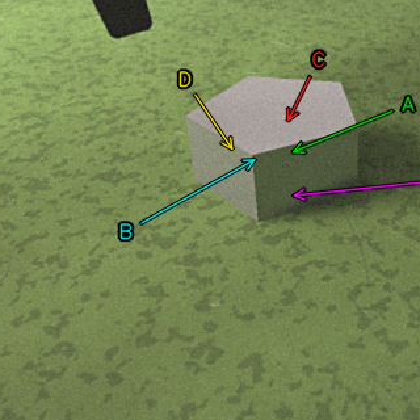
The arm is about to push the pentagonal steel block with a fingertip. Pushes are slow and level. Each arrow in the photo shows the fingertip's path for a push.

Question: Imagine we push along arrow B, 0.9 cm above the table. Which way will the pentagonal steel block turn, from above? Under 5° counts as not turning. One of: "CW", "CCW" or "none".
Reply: none

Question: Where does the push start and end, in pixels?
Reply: From (141, 223) to (254, 159)
